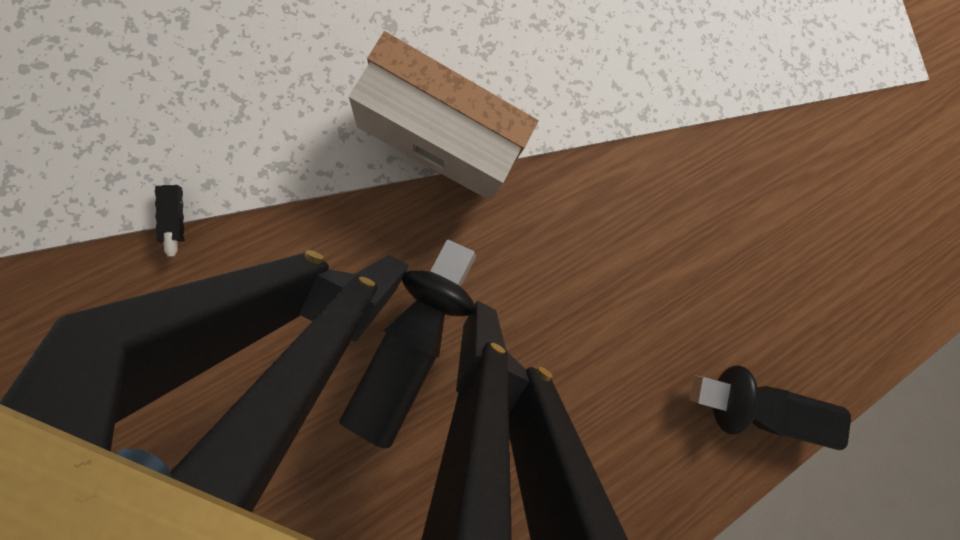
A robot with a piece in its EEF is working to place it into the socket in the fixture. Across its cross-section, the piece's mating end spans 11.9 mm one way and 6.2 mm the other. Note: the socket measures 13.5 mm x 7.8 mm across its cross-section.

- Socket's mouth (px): (428, 156)
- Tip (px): (462, 247)
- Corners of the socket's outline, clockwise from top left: (412, 144), (444, 161), (442, 168), (412, 152)
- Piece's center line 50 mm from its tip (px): (400, 366)
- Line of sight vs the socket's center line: 70°
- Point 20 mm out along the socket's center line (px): (404, 199)
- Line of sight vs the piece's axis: 78°
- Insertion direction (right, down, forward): [0.44, -0.88, 0.17]
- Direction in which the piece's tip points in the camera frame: [0.44, -0.88, 0.17]
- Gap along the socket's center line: 26 mm
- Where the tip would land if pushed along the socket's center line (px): (491, 190)
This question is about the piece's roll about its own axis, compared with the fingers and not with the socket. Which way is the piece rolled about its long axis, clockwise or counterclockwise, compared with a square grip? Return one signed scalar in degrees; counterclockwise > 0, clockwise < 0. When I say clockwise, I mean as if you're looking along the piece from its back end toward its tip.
17
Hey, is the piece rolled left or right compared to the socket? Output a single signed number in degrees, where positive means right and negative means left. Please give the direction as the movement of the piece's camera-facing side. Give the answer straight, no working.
-17
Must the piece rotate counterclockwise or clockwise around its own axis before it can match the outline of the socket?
Clockwise
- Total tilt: 0°
